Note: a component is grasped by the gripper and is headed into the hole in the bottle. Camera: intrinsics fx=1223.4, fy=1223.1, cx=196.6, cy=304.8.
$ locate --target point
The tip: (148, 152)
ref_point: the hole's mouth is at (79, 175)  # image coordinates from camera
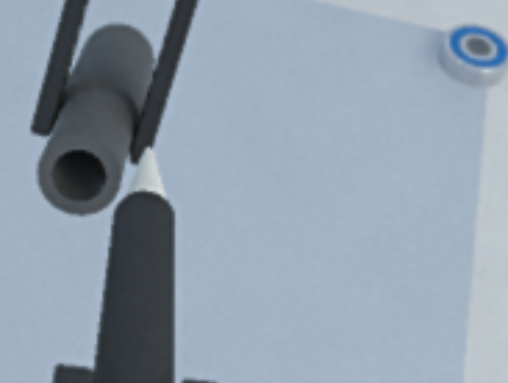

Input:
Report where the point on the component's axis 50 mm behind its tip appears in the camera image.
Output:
(142, 247)
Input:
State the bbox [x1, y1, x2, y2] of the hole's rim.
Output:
[52, 149, 106, 201]
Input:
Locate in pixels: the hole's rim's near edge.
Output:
(85, 150)
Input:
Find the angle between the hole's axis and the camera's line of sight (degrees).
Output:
19 degrees
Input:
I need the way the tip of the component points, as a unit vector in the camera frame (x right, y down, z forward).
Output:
[-0.01, -0.43, 0.90]
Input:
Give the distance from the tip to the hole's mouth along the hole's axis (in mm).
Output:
6 mm
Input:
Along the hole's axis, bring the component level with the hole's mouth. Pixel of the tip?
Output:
(150, 143)
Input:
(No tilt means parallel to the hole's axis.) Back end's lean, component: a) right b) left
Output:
a
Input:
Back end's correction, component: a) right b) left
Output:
b
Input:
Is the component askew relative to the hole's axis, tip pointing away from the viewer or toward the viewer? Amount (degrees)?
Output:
toward, 1 degree
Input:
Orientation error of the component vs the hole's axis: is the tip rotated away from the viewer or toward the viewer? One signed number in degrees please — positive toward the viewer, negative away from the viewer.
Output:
+1
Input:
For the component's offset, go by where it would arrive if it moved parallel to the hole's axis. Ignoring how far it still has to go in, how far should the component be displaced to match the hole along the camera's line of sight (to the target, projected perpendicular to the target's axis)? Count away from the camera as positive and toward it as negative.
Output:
+11 mm
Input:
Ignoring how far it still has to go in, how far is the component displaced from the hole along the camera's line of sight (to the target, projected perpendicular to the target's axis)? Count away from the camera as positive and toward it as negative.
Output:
-11 mm
